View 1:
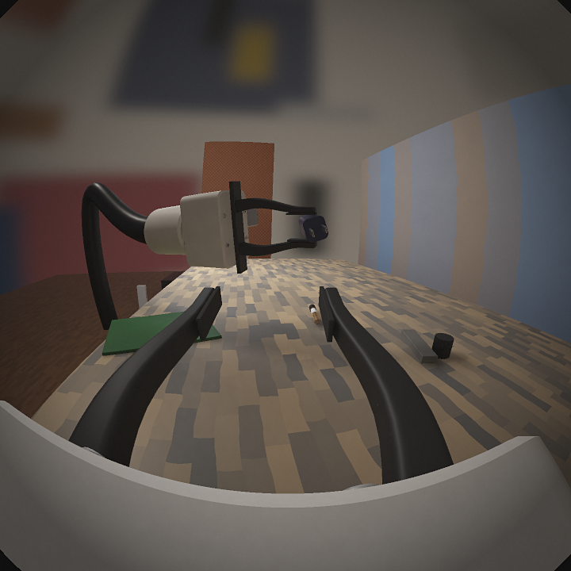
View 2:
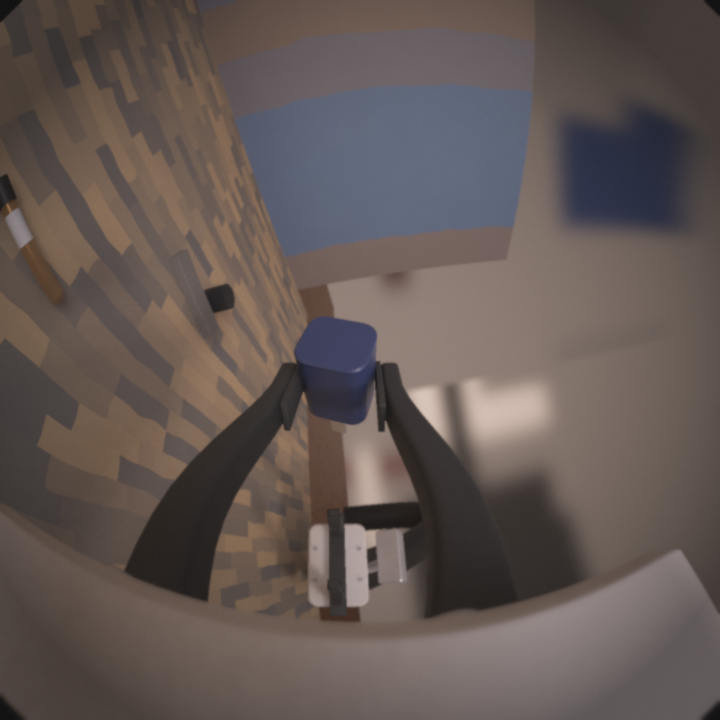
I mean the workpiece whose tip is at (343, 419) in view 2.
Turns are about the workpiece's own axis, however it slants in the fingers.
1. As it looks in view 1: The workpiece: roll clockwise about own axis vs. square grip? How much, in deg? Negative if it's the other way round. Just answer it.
-15.1
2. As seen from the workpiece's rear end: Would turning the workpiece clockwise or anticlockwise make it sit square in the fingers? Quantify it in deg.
anticlockwise, 15.1 deg
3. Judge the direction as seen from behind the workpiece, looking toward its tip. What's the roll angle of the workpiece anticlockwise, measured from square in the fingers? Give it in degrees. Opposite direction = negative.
-15.1
